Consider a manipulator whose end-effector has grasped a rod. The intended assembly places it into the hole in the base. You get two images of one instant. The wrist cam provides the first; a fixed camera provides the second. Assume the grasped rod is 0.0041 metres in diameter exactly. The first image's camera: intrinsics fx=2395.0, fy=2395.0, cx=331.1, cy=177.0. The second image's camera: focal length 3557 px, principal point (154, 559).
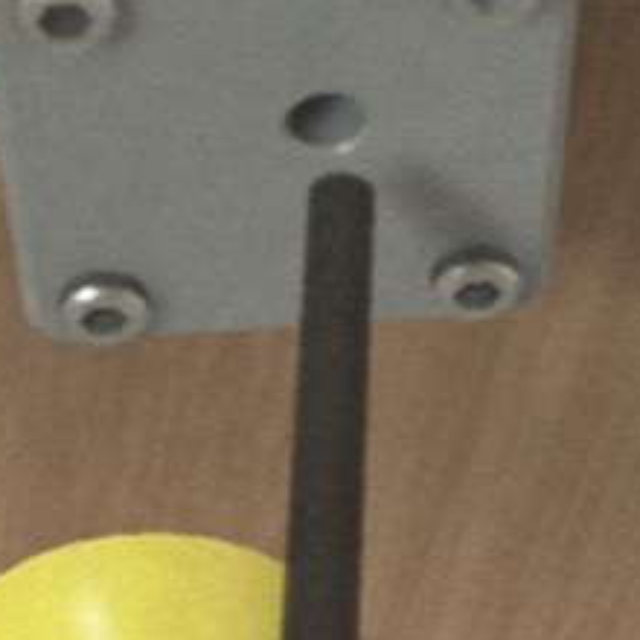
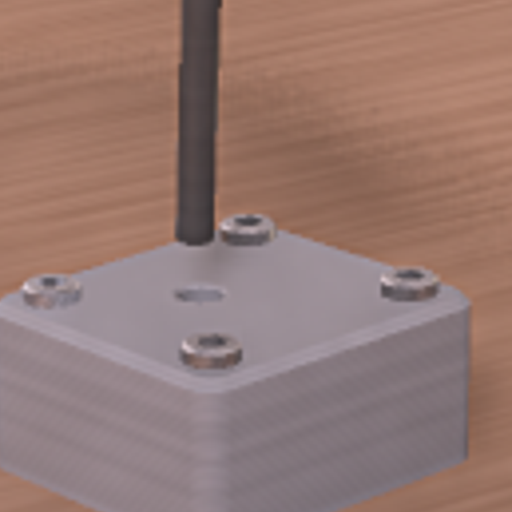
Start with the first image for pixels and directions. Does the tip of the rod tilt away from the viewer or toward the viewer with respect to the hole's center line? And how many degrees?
Away, 3 degrees
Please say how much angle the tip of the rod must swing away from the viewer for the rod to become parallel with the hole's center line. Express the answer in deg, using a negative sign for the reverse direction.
-3
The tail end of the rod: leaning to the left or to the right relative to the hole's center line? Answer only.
Left
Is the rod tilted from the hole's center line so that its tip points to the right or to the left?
Right
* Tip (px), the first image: (341, 195)
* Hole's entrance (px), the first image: (327, 124)
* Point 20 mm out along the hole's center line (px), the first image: (355, 386)
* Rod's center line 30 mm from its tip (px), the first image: (320, 618)
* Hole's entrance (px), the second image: (200, 293)
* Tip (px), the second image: (194, 237)
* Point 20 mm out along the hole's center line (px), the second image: (198, 110)
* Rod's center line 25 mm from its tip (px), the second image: (200, 14)
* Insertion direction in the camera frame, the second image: [0.02, 0.91, 0.41]
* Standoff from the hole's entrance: 6.2 mm
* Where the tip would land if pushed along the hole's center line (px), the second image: (195, 293)
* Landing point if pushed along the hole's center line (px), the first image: (333, 119)
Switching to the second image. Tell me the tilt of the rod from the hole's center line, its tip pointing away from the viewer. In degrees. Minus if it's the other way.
7
